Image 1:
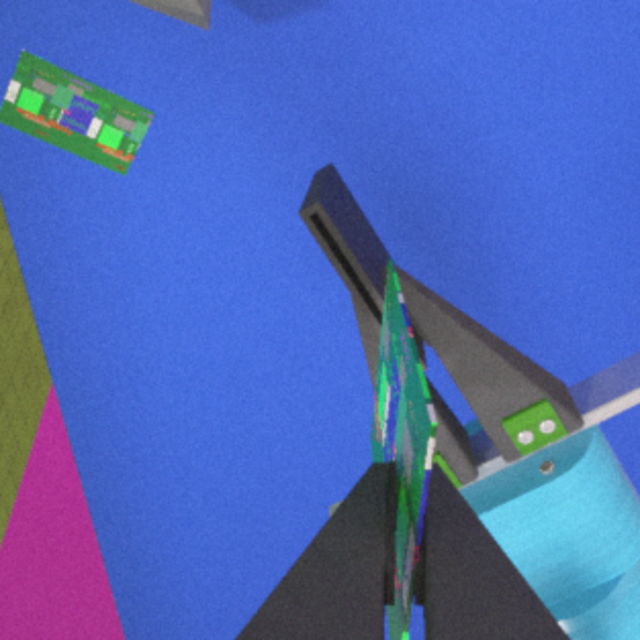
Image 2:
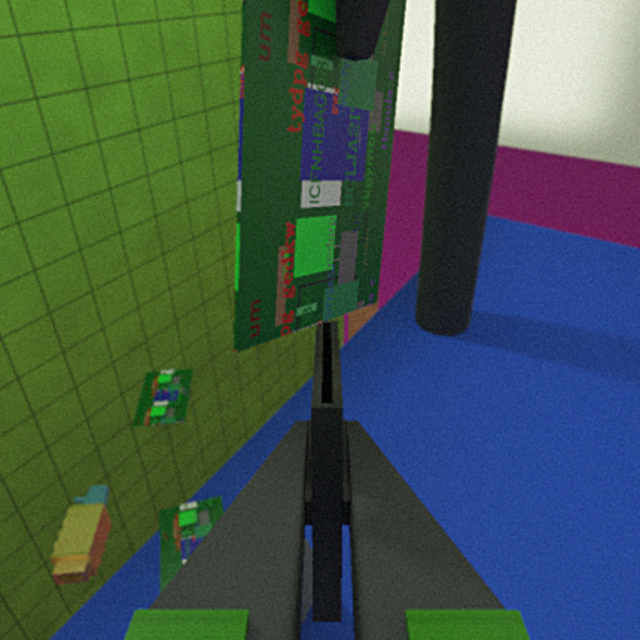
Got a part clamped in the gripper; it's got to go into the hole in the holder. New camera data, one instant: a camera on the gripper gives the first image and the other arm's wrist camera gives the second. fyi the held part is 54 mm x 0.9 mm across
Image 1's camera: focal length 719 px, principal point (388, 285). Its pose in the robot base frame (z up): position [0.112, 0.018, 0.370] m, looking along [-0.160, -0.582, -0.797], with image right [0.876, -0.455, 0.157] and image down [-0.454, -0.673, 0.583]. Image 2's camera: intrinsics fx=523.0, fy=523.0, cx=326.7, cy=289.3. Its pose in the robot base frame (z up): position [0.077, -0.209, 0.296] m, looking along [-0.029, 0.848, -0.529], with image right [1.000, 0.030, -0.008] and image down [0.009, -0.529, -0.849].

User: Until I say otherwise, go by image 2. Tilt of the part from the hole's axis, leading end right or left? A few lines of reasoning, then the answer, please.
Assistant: Leading end at (317, 323)
50 mm back along its center line: (332, 102)
If it were straight, that would be at (316, 101)
The difference has a component of 16.2 px right
At about 4.66 px/mm, that's 16.2 / 4.66 = 3.5 mm
Its tail end leans asin(3.5 / 50) = 4° that way, so its leading end points left
Answer: Left

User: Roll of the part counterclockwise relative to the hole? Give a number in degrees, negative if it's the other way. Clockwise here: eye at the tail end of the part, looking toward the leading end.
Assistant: -36

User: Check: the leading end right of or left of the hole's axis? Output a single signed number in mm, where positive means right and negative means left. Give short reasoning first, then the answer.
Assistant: Leading end at (317, 323), hole at (327, 355)
Gap along the axis ≈ 13.0 mm
Pushed straight in, it lands at (317, 374)
Its miss has a component of 9.5 px left
Scale that way ≈ 3.9 px/mm
Offset = 9.5 / 3.9 = 2.4 mm
Answer: -2.4

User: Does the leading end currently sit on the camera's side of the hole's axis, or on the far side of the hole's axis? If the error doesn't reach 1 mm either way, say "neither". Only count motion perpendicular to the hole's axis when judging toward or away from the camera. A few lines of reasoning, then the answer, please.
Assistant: Image 2: leading end at (317, 323), hole at (327, 355)
Image 1: leading end at (380, 352), hole at (365, 295)
Let g be the gap along the axis, d the offset away from image 2's camera, and s the offset to the right in image 2
s ≈ -2.4 mm
In image 2 it looks 7.6 mm out along the axis: 0.93 g + 0.37 d = 7.6
In image 1 it looks 15.5 mm out along the axis: 0.37 g - 0.77 d - 0.53 s = 15.5
Solving: g = 13.0 mm, d = -12.2 mm
Answer: Camera's side

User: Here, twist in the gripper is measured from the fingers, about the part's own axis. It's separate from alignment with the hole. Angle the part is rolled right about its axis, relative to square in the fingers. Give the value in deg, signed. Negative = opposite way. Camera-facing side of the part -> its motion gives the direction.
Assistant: -6
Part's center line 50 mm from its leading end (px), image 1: (395, 450)
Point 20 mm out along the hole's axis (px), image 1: (363, 323)
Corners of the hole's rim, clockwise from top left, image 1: (308, 216), (316, 211), (417, 367), (410, 371)
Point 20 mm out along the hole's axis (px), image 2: (327, 282)
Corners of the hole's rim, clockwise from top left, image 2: (323, 323), (331, 323), (333, 403), (321, 403)
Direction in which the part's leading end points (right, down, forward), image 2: [-0.07, 0.96, 0.25]
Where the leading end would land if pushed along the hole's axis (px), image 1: (380, 332)

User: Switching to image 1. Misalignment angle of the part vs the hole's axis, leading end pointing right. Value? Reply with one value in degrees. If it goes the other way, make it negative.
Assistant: -4

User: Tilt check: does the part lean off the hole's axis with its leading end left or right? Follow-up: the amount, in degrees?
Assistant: Left, 4 degrees

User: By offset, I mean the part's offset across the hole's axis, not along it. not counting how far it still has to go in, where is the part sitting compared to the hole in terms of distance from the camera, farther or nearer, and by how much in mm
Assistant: farther, 11.7 mm

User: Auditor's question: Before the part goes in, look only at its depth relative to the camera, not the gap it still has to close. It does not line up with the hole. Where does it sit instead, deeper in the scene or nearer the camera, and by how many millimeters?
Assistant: Deeper in the scene, 11.7 mm
